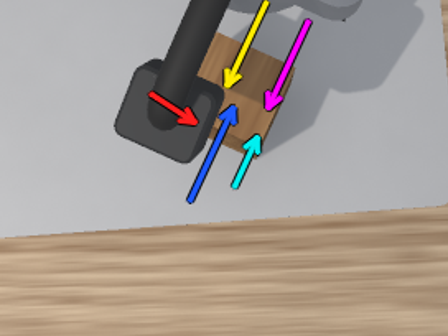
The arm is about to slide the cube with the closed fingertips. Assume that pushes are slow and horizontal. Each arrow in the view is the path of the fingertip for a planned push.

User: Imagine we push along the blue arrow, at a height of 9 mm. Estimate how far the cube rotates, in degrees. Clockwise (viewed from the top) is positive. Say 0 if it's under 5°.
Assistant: 0
